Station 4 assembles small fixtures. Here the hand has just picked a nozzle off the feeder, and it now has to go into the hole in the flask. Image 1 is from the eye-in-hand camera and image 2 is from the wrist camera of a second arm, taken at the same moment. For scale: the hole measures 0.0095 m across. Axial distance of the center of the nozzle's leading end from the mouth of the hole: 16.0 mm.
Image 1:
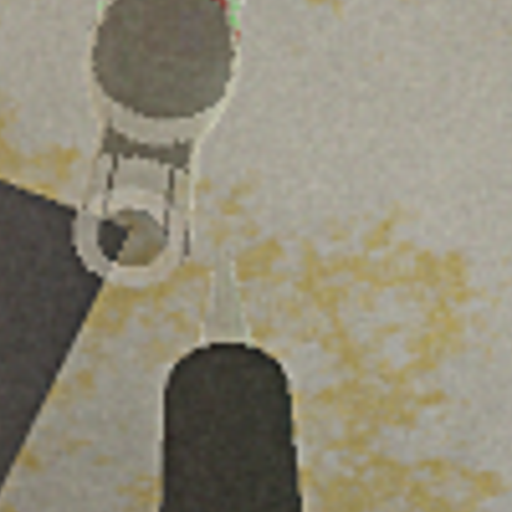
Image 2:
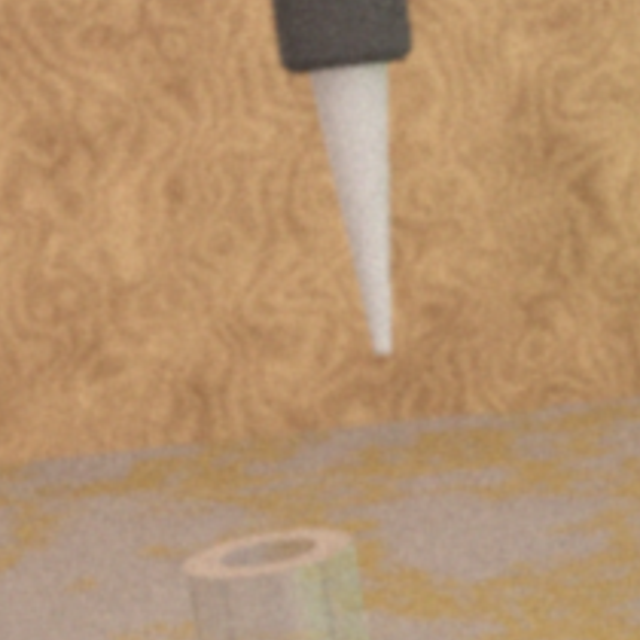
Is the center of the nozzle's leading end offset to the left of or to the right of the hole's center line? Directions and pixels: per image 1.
Right

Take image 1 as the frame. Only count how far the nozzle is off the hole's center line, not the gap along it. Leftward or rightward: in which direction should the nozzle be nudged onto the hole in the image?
Leftward

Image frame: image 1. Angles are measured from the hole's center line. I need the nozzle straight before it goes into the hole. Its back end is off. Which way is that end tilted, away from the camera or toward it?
Toward the camera.

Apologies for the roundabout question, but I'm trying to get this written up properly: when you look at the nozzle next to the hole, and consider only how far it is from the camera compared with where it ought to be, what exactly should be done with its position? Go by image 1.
Move it farther from the camera

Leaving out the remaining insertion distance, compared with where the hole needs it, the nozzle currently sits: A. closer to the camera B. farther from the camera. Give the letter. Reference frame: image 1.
A
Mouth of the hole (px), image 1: x=131, y=238
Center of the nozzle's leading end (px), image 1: x=223, y=253
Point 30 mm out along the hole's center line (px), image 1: x=108, y=375
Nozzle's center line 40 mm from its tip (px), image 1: x=229, y=472
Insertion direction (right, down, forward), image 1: [0.00, -0.32, 0.95]
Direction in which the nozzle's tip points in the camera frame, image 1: [-0.04, -0.29, 0.96]
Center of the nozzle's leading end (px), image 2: x=382, y=351
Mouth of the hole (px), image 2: x=267, y=552
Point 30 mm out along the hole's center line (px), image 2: x=210, y=234
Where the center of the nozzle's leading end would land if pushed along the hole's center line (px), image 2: x=409, y=513
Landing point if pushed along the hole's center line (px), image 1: x=226, y=187
